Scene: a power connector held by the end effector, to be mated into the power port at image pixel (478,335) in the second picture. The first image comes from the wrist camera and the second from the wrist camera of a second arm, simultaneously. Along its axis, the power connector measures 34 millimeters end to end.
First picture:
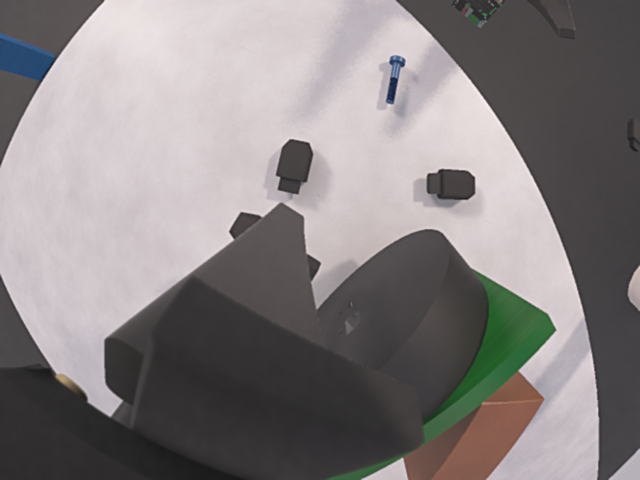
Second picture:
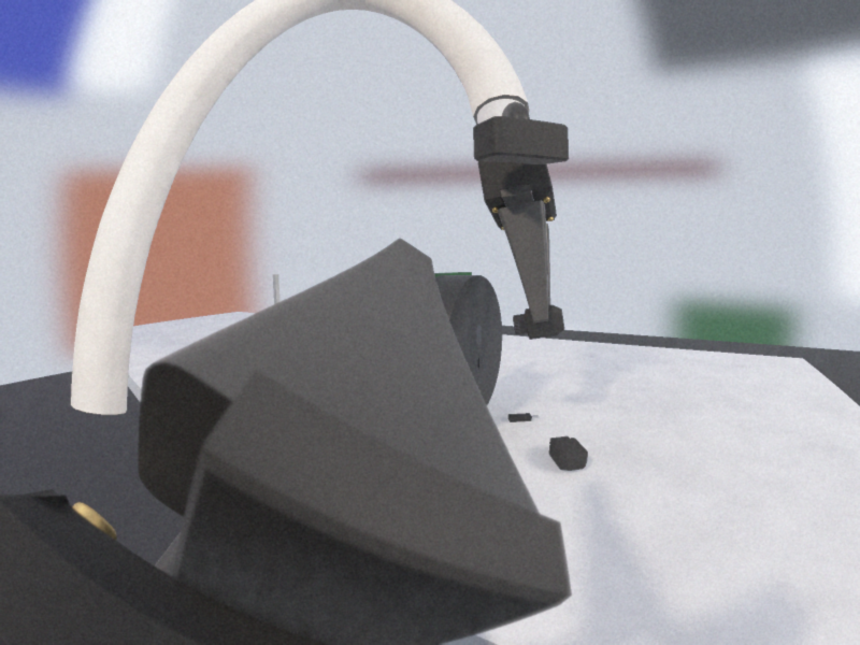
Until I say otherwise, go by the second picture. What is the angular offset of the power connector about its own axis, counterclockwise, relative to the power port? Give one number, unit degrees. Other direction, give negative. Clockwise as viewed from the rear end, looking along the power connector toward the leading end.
13
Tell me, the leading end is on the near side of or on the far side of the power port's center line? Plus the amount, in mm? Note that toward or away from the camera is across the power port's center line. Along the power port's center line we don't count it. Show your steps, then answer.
The second picture: leading end at (514, 326), power port at (478, 335)
The first picture: leading end at (313, 269), power port at (353, 321)
Let g be the gap along the axis, d the offset away from the second picture's camera, and s the offset downward in the second picture
s ≈ -7.8 mm
In the second picture it looks 24.5 mm out along the axis: 0.93 g + 0.37 d + 0.01 s = 24.5
In the first picture it looks -4.1 mm across the axis (down is positive): 0.9 d - 0.43 s = -4.1
Solving: g = 29.7 mm, d = -8.3 mm
So: Near side, 8.3 mm
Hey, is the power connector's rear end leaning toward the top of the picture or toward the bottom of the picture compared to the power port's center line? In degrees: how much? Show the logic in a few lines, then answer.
Leading end at (514, 326)
30 mm back along its center line: (557, 319)
If it were straight, that would be at (557, 328)
The difference has a component of 8.8 px toward the top of the picture
At about 1.49 px/mm, that's 8.8 / 1.49 = 5.9 mm
Its rear end leans asin(5.9 / 30) = 11° that way, so its leading end points toward the bottom of the picture
So: Up, 11°
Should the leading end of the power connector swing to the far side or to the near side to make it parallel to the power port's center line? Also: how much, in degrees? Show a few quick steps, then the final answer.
If it were straight, the power connector would be seen about 73° from end-on
It's seen about 83° from end-on
Its rear end leans 83 - 73 = 10° to the far side, so its leading end points to the near side
So: Far side, 10°
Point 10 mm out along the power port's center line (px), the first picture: (337, 306)
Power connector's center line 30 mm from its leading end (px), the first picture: (245, 227)
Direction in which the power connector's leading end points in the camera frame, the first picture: [0.82, 0.52, 0.21]
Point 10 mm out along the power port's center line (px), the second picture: (491, 336)
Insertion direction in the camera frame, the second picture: [-0.87, -0.04, 0.49]
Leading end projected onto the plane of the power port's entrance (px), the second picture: (475, 324)
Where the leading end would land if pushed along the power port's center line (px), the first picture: (366, 320)
